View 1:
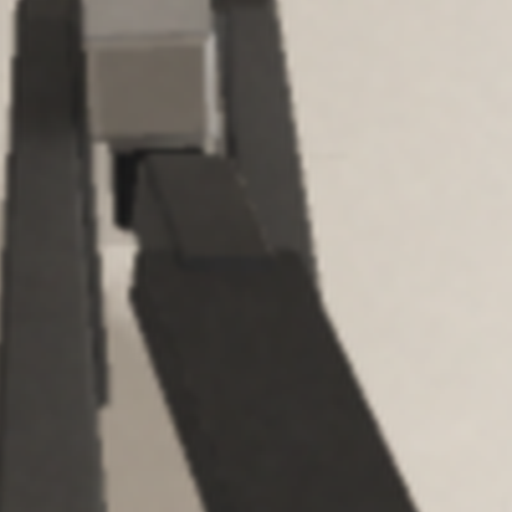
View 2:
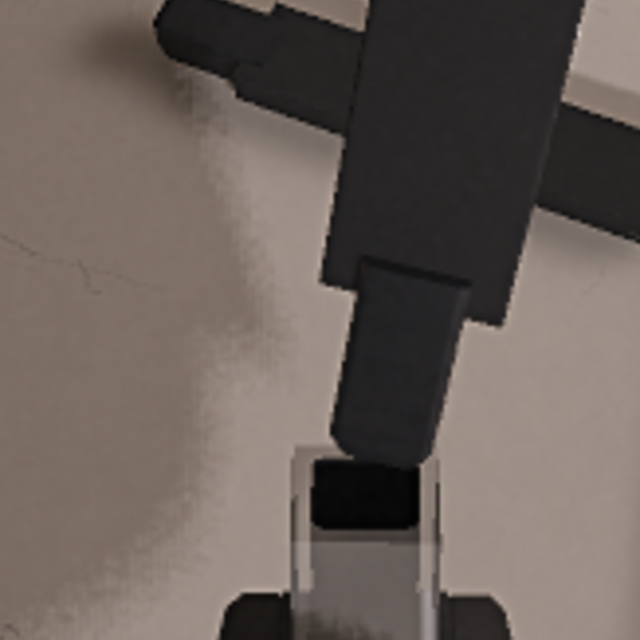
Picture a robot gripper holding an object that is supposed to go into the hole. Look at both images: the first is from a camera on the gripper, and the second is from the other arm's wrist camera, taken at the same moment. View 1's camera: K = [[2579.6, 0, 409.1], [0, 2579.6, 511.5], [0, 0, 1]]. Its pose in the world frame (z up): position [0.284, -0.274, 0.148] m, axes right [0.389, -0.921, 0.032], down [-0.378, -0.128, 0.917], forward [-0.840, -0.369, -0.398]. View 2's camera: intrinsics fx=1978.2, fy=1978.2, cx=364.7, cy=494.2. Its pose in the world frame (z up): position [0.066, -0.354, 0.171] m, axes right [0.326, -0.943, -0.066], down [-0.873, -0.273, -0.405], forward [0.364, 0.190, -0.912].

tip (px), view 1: (177, 184)
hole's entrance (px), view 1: (160, 189)
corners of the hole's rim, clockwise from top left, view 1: (108, 150), (208, 146), (211, 227), (113, 232)
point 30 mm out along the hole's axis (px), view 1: (181, 435)
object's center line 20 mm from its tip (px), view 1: (236, 330)
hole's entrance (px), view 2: (365, 492)
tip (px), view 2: (382, 439)
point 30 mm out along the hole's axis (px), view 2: (366, 121)
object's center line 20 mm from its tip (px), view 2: (435, 195)
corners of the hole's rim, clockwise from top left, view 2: (312, 457), (419, 457), (421, 529), (309, 529)
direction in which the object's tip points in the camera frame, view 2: [-0.16, 0.77, 0.62]
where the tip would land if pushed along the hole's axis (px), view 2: (382, 470)
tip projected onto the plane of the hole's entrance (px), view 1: (175, 163)
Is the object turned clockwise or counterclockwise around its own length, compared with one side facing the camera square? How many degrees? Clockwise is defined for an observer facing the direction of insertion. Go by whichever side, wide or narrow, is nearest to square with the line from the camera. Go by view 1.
26.9 deg clockwise
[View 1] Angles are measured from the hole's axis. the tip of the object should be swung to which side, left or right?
right
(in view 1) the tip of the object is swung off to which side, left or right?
left
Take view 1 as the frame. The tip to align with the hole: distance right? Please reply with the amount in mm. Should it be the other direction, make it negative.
-1.3
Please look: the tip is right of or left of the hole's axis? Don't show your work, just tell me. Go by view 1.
right
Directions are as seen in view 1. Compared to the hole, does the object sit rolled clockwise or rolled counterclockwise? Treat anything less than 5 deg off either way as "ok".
clockwise
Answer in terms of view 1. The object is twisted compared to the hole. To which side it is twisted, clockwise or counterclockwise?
Clockwise
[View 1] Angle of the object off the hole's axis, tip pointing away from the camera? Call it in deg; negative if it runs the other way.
1.9
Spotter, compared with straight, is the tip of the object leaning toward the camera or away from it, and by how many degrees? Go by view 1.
Away from the camera, 1.9°
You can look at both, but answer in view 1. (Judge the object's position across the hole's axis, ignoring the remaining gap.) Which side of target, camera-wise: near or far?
Near.
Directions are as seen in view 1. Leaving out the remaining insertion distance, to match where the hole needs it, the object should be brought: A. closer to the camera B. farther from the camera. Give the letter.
B
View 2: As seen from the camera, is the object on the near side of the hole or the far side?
far
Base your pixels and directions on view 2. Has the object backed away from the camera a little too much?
Yes
